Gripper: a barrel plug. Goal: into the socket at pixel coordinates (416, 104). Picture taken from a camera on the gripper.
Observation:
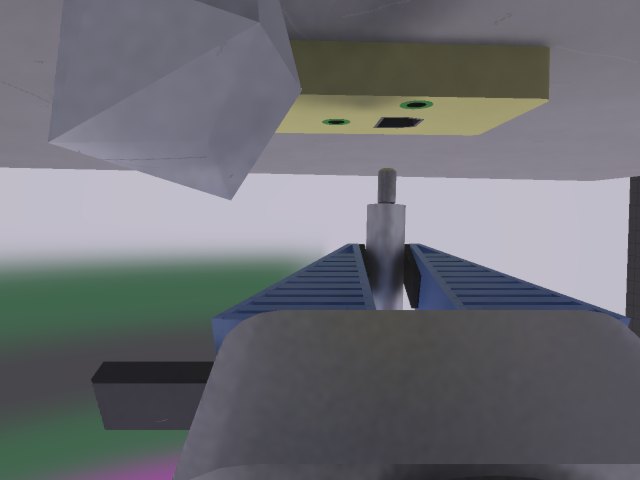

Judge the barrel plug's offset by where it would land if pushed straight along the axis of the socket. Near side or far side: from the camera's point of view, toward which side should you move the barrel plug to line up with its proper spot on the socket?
Near side

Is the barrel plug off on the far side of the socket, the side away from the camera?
Yes

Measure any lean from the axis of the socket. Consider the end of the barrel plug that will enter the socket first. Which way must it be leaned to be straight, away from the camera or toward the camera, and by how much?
Toward the camera, 3°

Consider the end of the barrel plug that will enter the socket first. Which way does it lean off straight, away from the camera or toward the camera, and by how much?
Away from the camera, 3°

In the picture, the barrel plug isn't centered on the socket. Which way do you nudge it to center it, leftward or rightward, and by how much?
Rightward, 8.3 mm

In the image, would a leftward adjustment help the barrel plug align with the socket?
No

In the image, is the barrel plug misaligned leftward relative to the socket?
Yes
